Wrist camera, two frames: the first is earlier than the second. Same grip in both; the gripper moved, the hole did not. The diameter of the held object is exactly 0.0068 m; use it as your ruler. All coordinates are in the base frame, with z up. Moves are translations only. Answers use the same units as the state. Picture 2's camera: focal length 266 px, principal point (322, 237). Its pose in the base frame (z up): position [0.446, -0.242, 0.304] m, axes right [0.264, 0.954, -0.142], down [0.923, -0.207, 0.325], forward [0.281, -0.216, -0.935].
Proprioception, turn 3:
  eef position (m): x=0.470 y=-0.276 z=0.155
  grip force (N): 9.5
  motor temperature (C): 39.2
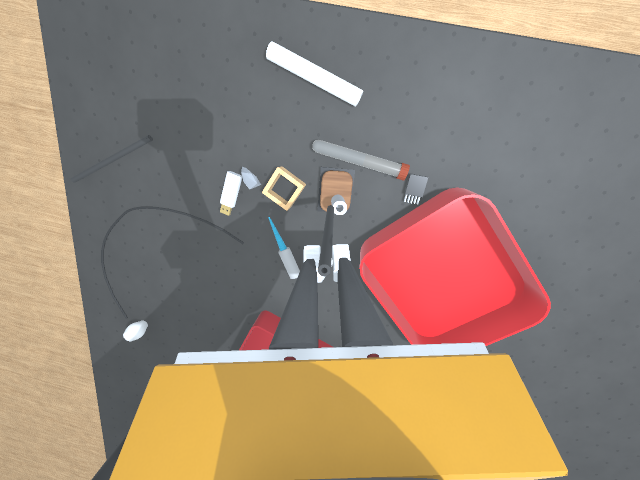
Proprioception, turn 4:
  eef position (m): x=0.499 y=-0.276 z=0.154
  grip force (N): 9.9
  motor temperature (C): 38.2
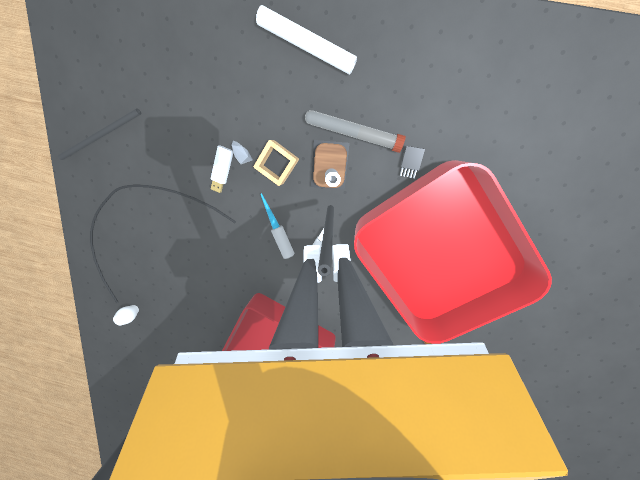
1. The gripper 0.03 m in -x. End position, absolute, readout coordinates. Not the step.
x=0.469 y=-0.276 z=0.154
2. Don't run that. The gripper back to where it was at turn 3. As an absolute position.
x=0.470 y=-0.276 z=0.155
